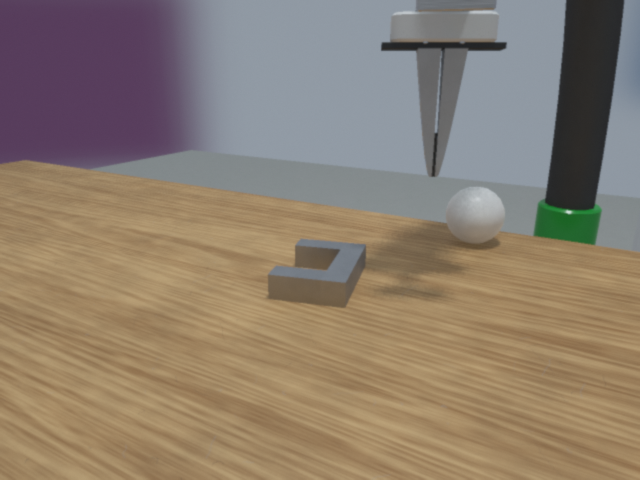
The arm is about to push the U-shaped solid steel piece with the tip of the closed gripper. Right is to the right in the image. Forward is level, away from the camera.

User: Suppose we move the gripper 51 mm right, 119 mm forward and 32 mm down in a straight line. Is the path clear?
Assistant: Yes
